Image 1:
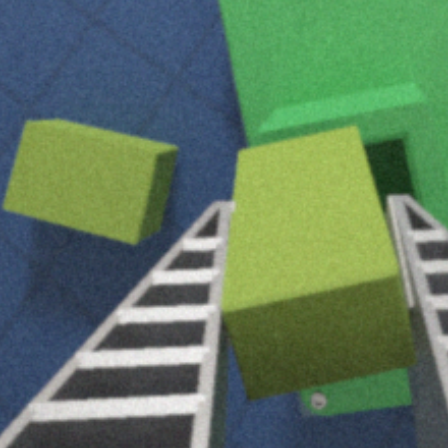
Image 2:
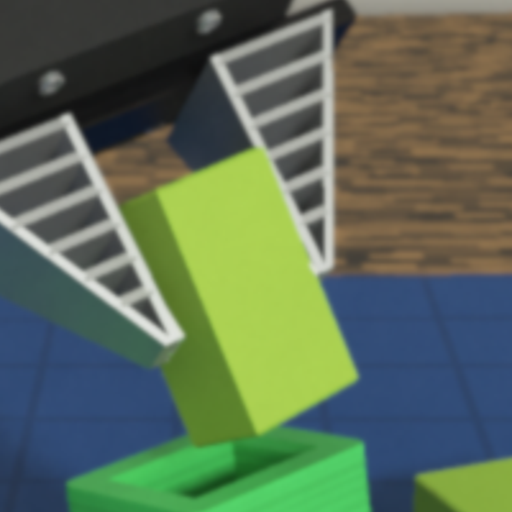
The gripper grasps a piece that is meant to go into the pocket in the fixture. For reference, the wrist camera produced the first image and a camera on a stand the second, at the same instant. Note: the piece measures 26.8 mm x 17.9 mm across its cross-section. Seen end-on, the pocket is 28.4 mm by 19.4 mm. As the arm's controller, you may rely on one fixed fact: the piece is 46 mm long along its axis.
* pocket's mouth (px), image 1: [353, 190]
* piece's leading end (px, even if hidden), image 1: [305, 171]
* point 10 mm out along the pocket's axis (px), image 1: [351, 205]
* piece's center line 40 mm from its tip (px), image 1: [318, 308]
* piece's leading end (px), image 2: [276, 415]
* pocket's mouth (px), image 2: [214, 462]
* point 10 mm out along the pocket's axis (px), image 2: [207, 410]
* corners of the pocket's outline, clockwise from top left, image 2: [121, 477], [230, 434], [306, 447], [195, 494]
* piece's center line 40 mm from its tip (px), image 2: [192, 210]
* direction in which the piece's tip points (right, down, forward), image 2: [0.39, 0.92, 0.08]
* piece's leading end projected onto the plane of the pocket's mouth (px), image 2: [281, 455]
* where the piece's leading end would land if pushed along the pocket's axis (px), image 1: [309, 162]
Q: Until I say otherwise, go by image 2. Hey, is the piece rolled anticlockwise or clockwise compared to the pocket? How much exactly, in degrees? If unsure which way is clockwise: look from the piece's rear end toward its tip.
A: clockwise, 1 degree
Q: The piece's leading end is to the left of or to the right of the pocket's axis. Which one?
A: right
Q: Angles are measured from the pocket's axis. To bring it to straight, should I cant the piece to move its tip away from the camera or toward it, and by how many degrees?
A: Tip away from the camera, 8°
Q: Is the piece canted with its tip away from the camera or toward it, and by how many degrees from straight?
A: Tip toward the camera, 8°
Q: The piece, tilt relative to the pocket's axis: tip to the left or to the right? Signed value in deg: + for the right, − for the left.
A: 16
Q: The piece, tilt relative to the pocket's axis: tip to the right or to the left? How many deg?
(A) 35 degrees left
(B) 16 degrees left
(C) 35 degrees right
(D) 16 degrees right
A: D
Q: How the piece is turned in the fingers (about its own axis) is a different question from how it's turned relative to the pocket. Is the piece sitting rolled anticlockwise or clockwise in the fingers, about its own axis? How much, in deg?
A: anticlockwise, 12 degrees
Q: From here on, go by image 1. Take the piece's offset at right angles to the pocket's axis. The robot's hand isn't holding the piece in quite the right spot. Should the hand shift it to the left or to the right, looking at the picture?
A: It should shift it to the right.
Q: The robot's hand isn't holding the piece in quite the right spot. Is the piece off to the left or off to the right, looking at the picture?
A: It's off to the left.
